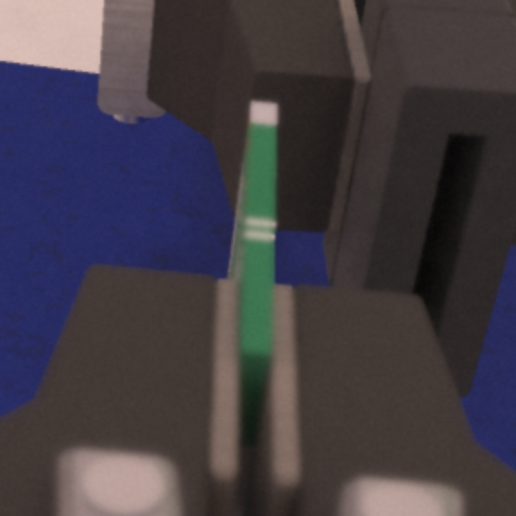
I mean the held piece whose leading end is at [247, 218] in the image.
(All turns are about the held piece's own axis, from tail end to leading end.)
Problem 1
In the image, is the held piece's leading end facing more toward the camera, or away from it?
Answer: Away
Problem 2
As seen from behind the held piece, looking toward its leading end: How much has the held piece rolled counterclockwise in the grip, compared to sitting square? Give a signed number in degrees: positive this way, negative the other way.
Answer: 0
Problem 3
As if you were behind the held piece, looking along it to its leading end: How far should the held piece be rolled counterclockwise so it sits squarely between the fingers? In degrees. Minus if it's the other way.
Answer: 0
